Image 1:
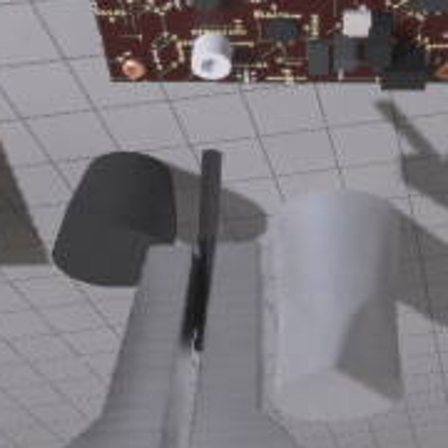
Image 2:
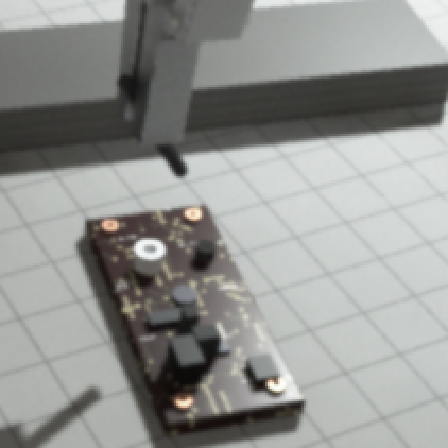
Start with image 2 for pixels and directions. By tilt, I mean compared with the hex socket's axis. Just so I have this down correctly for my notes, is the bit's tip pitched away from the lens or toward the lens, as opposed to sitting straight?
Away
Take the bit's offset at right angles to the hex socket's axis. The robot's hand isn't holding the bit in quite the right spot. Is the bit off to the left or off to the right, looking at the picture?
It's off to the right.
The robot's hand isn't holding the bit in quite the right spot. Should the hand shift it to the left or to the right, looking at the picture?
It should shift it to the left.
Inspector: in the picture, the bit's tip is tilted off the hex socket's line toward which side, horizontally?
Right
